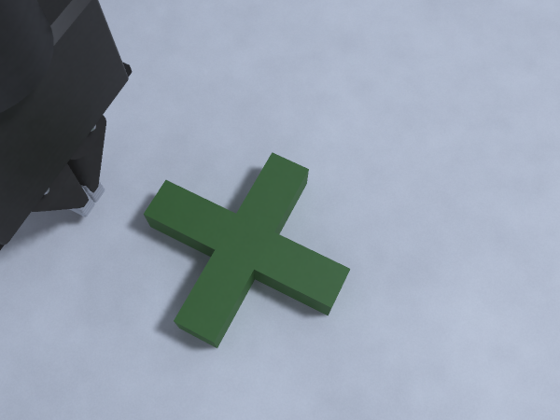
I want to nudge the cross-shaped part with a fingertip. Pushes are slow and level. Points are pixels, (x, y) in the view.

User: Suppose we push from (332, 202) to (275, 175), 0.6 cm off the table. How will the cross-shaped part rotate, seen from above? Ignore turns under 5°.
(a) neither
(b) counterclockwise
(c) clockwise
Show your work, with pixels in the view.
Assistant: In the view, it goes mostly left.
The center of mass is at (245, 246).
The push's line passes above the center of mass.
Pushing left, above the center of mass, turns it counterclockwise.
Answer: b
